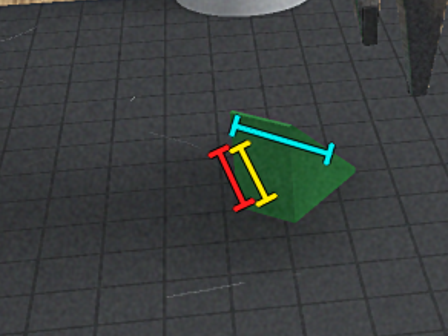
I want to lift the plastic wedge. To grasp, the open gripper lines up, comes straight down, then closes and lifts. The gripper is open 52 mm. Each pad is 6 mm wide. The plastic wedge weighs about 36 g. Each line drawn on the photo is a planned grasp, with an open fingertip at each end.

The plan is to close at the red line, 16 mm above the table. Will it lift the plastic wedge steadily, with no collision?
No
